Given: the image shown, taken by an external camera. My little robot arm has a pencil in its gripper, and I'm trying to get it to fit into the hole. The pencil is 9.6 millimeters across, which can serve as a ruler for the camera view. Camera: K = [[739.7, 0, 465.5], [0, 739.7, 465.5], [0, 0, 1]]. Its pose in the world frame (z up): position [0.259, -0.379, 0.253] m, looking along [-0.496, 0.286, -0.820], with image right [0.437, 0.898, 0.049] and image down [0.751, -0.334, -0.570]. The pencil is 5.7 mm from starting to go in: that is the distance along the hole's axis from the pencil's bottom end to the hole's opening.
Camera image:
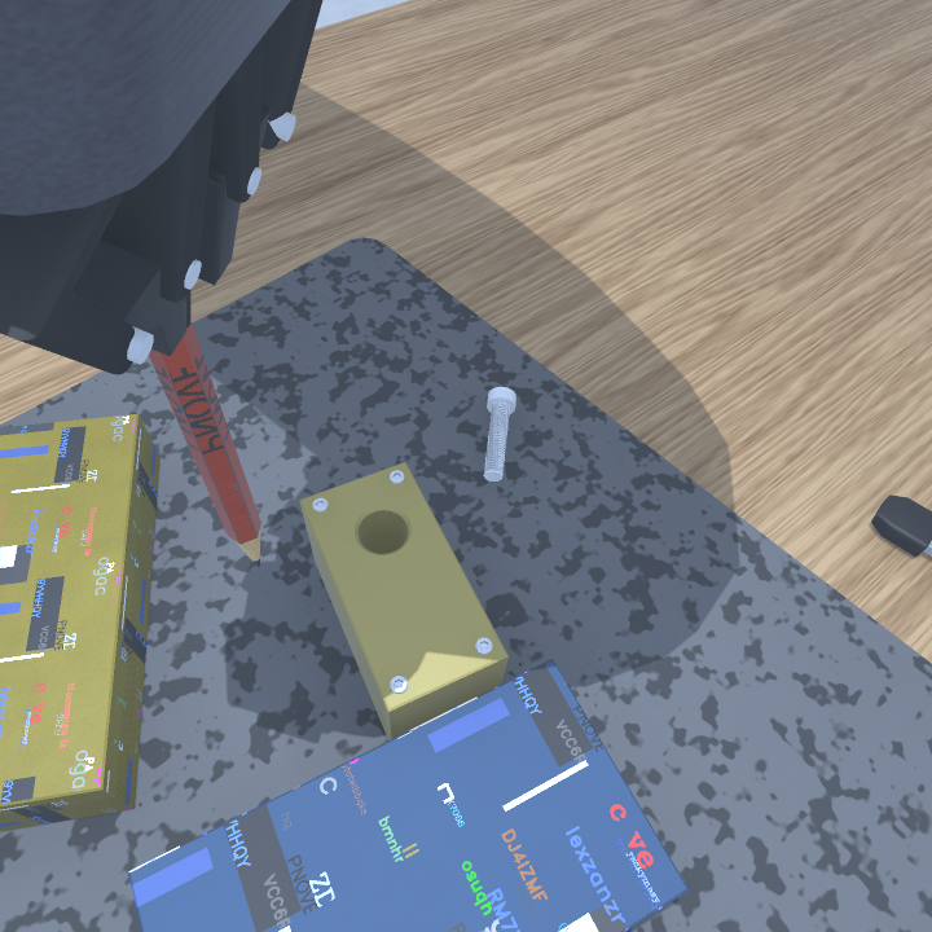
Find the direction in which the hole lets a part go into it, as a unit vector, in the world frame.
[0.00, 0.00, -1.00]

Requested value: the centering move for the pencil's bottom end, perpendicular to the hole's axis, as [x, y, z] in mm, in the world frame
[0.9, 39.6, 0.0]

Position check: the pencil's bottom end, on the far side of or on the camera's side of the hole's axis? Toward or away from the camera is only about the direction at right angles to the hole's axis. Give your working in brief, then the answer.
Leading end at [258, 565], hole at [383, 530]
Gap along the axis ≈ 5.7 mm
Pushed straight in, it lands at [262, 574]
Its miss has a component of 14.2 px towards the camera
Scale that way ≈ 2.78 px/mm
Offset = 14.2 / 2.78 = 5.1 mm
Final answer: camera's side

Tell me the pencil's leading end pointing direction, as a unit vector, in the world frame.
[0.00, 0.00, -1.00]

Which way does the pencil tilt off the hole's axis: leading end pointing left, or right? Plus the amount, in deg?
0°
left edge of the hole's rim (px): [358, 535]
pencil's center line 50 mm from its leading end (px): [222, 471]
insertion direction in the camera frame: [-0.05, 0.57, 0.82]
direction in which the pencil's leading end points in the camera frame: [-0.05, 0.57, 0.82]
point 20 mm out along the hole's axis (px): [380, 496]
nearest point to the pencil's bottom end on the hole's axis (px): [382, 520]
